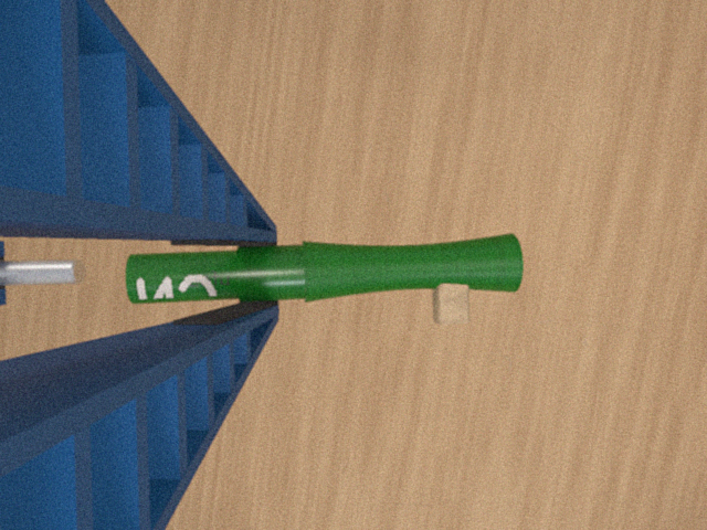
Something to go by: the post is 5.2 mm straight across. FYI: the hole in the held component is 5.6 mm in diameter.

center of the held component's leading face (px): (131, 279)
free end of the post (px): (79, 271)
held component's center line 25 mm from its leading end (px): (254, 273)
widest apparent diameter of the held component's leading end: 50 px
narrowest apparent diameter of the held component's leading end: 12 px
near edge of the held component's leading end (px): (124, 279)
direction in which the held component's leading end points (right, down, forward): [-0.99, 0.04, -0.12]
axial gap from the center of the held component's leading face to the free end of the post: 11.2 mm
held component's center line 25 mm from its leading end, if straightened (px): (249, 277)
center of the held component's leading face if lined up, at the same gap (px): (130, 270)
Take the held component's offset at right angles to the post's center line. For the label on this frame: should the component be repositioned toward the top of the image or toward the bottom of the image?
Top
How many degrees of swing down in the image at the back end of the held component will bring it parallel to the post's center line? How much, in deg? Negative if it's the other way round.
1.5
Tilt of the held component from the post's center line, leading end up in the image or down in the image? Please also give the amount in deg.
down, 1.5°
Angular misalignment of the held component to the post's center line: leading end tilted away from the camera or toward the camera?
toward
